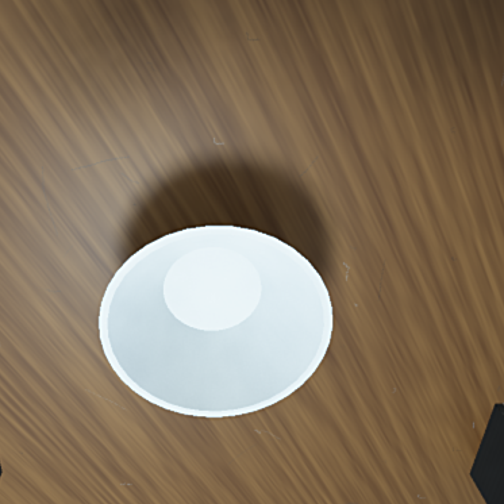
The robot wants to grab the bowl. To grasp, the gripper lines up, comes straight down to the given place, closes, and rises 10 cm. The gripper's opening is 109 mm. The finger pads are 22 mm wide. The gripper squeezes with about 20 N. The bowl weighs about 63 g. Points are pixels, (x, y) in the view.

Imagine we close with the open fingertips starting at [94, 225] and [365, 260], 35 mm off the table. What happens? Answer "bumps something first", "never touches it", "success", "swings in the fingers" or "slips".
slips
